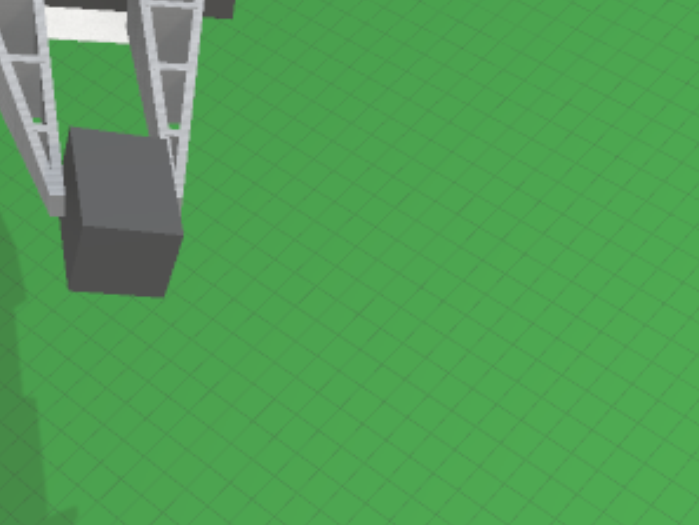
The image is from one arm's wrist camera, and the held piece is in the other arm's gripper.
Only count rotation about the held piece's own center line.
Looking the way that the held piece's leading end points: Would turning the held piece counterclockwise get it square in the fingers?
no
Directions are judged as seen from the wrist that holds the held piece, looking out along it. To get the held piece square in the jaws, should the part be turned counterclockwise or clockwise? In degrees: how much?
8 degrees clockwise
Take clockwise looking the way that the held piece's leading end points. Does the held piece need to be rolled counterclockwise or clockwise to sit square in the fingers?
clockwise
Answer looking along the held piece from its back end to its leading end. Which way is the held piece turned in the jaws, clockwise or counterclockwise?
counterclockwise
